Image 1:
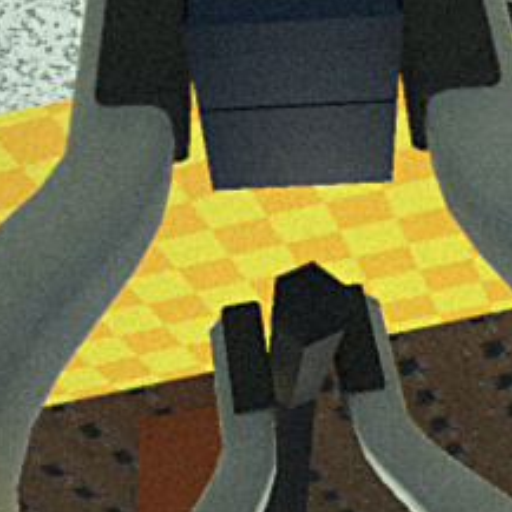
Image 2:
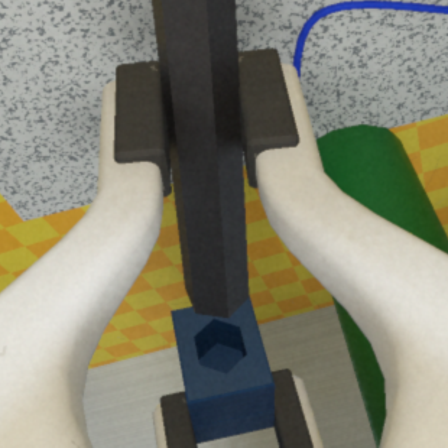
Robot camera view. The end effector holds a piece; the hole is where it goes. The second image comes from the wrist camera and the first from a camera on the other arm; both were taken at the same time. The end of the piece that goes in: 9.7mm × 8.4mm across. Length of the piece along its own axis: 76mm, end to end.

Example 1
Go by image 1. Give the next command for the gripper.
Swing the piece's tail end 3° to the right and 14° nearer to the camera, pivoting on its tip. Roll it 8° clockwise, as seen from its tail end. Shift the piece 5.2 mm further from the camera. Then guide it straight in.
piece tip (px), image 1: (309, 301)
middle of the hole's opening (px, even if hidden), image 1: (297, 108)
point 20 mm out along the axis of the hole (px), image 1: (303, 213)
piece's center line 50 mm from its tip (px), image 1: (296, 364)
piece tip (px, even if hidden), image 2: (216, 295)
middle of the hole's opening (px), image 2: (219, 345)
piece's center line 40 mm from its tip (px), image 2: (197, 62)
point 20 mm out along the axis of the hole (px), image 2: (213, 296)
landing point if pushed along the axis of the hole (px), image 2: (226, 373)
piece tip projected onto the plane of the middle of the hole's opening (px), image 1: (301, 154)

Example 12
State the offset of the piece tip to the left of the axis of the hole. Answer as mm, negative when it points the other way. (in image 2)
-0.5

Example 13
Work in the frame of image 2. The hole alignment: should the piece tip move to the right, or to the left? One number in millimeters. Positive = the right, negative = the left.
-0.5

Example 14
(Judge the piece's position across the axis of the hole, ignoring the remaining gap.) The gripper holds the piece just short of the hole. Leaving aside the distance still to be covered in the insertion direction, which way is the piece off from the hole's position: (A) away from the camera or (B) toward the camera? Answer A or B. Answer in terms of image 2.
B

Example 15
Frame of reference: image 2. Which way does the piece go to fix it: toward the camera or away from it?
Away from the camera, 5.1 mm.
